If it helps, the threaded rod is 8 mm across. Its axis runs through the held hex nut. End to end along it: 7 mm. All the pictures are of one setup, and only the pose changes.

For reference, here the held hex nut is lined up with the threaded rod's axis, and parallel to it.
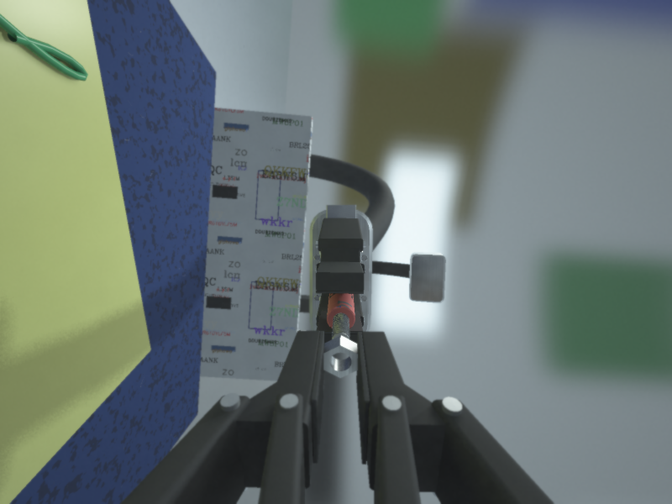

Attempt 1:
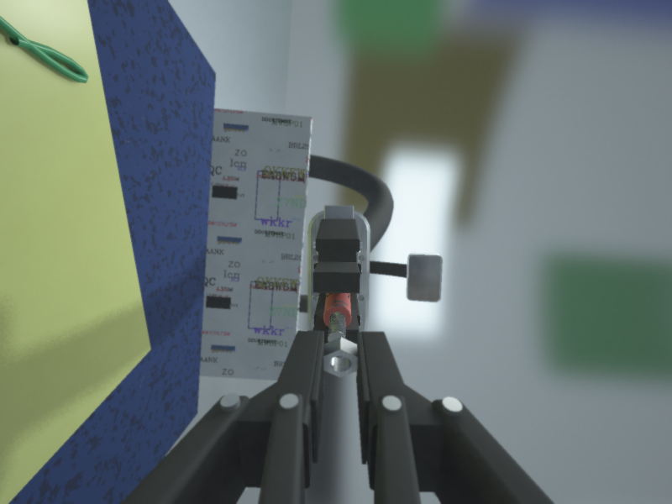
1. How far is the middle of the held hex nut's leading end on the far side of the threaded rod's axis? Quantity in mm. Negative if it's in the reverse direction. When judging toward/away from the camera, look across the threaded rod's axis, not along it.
-1.2
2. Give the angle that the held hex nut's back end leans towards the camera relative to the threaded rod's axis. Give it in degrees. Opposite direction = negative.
-10
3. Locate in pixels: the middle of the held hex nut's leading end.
(340, 350)
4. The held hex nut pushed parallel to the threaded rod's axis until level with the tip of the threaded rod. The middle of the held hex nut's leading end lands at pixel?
(340, 337)

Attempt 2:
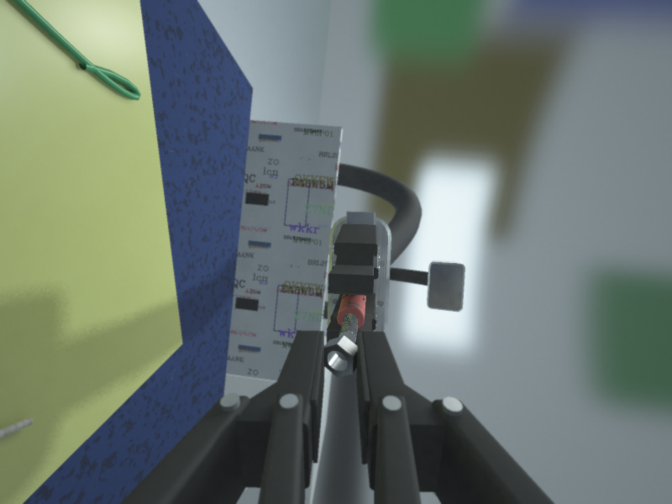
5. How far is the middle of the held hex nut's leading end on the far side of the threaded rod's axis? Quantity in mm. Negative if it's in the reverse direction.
-2.3
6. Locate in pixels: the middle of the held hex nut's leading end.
(344, 351)
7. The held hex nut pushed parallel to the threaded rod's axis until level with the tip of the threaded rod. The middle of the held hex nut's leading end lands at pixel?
(347, 334)

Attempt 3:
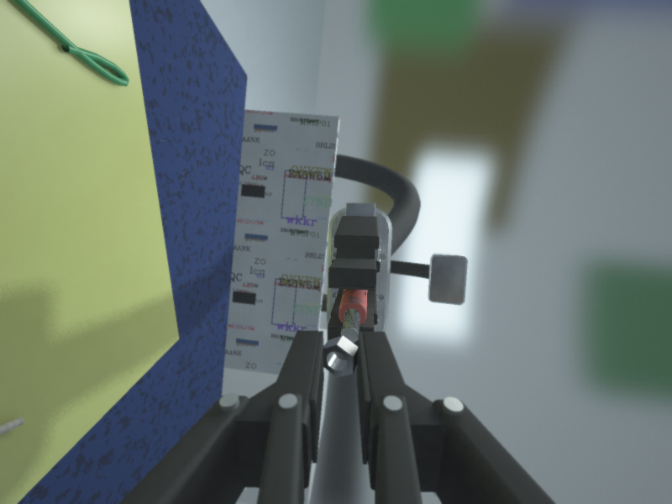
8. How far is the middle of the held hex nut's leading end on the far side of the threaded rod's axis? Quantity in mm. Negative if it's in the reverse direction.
1.9
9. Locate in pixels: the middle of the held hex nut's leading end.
(342, 351)
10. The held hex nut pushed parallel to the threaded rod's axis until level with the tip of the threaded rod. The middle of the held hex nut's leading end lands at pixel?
(344, 338)

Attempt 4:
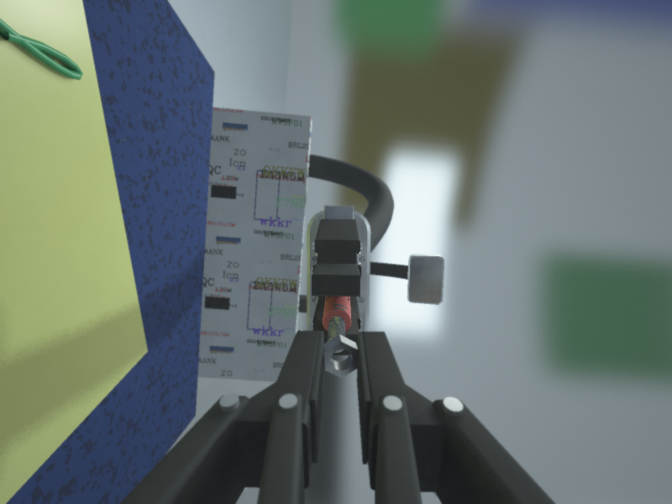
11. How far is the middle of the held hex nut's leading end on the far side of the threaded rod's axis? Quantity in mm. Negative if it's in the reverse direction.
0.0
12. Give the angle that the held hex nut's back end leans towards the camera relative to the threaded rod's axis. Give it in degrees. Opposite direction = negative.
9
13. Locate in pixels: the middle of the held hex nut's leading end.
(339, 351)
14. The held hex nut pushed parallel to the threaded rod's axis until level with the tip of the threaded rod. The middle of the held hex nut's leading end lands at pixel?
(339, 345)

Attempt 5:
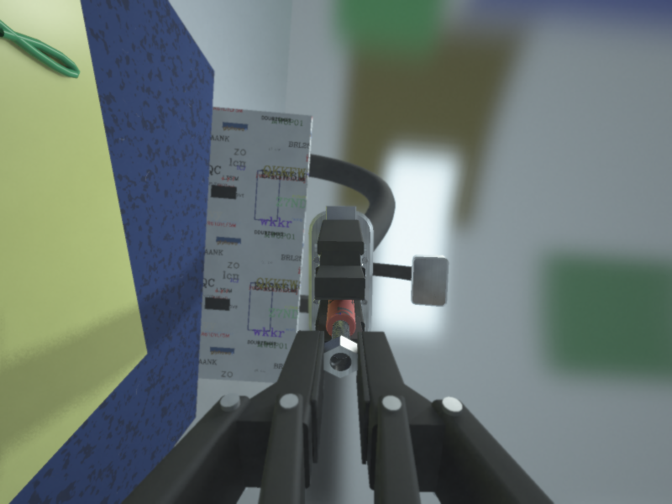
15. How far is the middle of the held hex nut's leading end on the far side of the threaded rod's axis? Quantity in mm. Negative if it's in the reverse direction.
-0.1
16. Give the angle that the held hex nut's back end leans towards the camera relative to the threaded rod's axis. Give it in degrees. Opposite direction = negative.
0
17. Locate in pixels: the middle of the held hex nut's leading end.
(340, 351)
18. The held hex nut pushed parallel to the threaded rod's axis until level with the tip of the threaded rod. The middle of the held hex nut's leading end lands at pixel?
(340, 350)

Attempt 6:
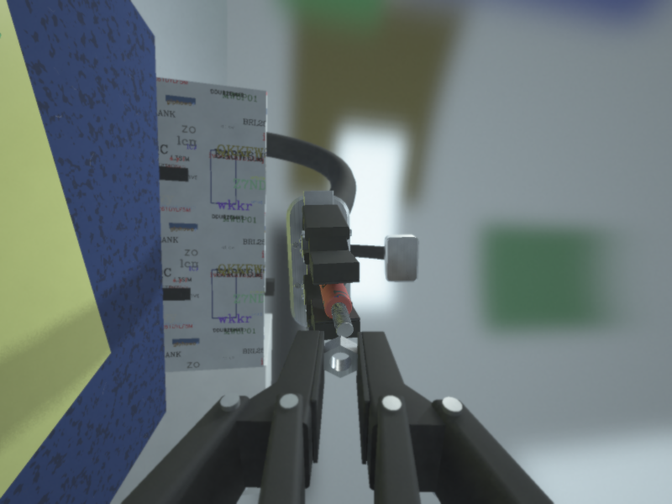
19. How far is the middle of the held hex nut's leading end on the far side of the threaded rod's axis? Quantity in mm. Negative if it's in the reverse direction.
0.5
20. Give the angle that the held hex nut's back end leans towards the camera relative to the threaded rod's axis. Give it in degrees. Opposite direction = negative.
6
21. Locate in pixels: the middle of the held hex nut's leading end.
(340, 351)
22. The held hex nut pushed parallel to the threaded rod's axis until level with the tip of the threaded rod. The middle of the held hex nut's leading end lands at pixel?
(336, 333)

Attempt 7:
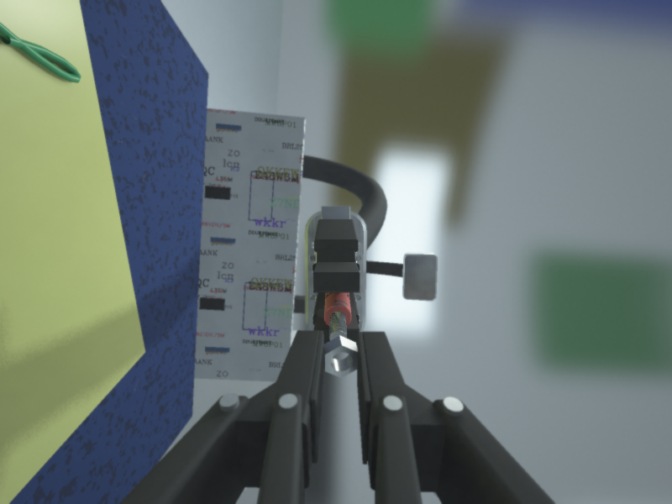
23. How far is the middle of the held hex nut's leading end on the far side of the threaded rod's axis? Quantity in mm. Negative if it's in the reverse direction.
-1.5
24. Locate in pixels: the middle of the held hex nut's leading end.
(339, 351)
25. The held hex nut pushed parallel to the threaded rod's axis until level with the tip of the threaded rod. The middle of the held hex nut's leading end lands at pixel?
(339, 335)
